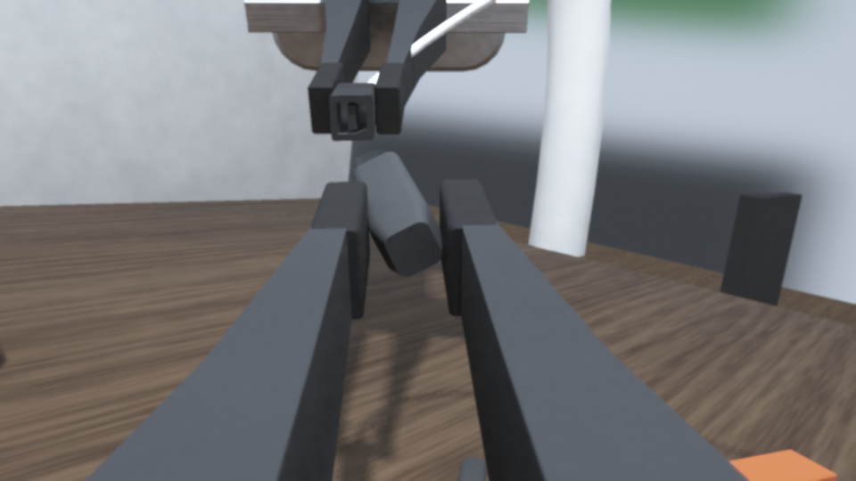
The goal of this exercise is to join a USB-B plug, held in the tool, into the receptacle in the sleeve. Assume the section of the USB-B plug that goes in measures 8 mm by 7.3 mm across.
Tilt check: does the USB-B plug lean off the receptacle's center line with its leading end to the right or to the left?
Left

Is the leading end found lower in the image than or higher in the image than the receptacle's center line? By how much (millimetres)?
6 mm lower

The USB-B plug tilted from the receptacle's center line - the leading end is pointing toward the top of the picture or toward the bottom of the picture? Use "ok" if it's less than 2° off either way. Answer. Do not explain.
ok

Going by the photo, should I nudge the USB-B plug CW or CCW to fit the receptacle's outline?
Nudge it 24° CW.

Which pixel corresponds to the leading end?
(376, 166)

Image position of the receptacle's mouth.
(351, 118)

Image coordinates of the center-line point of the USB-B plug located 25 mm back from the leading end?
(390, 197)

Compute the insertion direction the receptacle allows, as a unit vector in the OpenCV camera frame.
[-0.04, -0.36, 0.93]

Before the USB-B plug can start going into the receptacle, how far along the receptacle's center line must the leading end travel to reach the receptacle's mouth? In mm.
Can't tell exactly when looking along the axis: about 22 to 41 mm. A look from the side would settle it.

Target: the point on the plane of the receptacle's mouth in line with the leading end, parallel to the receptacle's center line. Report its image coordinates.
(379, 142)

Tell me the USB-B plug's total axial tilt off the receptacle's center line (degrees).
8
